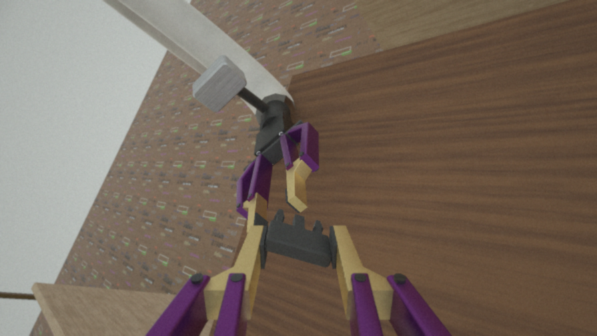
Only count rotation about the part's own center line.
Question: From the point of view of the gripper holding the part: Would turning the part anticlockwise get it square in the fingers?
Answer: yes

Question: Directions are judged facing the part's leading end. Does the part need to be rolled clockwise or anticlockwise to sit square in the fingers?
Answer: clockwise

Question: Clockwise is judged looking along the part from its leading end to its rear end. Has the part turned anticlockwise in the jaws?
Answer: yes
